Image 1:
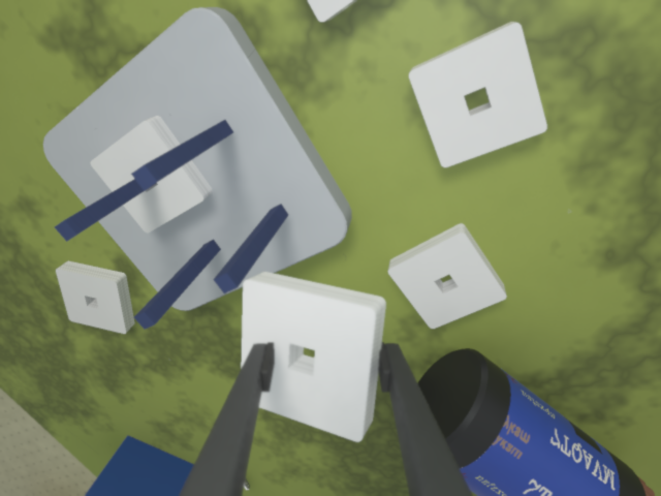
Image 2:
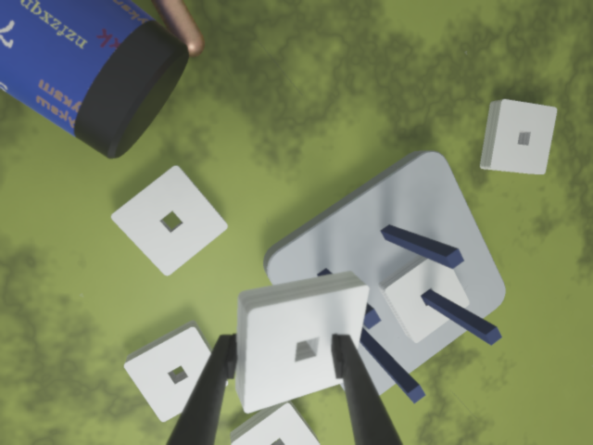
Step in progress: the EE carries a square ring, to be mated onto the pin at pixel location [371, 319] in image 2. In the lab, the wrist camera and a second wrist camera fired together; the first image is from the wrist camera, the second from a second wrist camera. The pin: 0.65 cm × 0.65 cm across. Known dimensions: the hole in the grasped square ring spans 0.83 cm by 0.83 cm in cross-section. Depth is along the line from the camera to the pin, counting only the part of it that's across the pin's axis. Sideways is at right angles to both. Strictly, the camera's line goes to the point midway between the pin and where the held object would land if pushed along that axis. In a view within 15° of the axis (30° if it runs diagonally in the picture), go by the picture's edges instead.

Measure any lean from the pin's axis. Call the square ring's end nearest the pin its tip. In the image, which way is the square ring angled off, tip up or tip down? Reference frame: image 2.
Tip up
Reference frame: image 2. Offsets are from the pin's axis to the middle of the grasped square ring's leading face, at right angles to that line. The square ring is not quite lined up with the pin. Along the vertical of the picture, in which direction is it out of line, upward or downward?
Upward
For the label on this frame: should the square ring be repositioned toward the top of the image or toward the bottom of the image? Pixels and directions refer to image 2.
Bottom
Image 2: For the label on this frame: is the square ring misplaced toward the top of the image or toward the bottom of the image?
Top
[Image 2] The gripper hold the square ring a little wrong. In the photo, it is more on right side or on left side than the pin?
Left side
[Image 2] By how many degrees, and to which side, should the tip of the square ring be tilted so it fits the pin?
12° to the right
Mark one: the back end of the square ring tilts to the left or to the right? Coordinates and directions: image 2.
right
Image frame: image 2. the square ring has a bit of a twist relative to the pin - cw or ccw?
cw
